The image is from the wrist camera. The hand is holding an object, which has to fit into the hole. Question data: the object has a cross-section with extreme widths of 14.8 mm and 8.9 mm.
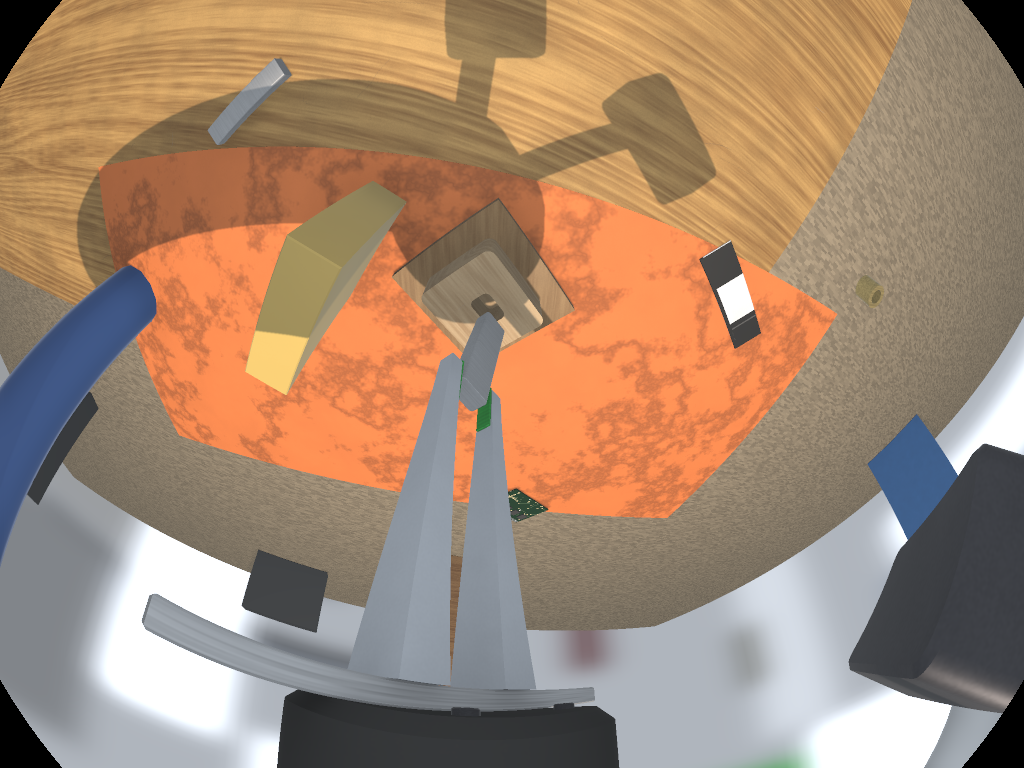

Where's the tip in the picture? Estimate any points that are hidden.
(490, 325)
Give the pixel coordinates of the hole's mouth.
(487, 309)
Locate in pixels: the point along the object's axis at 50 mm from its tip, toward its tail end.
(473, 376)
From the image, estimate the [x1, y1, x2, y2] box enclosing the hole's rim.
[471, 293, 504, 324]
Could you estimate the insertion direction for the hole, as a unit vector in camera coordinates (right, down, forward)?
[-0.02, -0.65, 0.76]
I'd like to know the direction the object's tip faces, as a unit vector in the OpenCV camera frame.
[0.09, -0.56, 0.82]
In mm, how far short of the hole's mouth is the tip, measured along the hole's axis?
16 mm
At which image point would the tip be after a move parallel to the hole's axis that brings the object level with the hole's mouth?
(491, 310)
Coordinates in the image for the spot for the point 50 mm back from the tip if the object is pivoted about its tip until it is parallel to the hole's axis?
(487, 388)
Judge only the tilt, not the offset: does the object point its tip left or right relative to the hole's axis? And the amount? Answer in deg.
Right, 7°
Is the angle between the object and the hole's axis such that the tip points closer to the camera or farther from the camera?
Farther
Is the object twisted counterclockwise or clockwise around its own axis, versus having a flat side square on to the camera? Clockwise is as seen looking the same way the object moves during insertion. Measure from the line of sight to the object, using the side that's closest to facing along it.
Clockwise
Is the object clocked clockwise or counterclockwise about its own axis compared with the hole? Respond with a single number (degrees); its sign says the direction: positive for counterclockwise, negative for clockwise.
2
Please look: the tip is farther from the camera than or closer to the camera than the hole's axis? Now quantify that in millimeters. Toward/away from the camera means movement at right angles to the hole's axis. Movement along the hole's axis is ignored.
Farther, 1 mm
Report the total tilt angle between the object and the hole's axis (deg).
9°
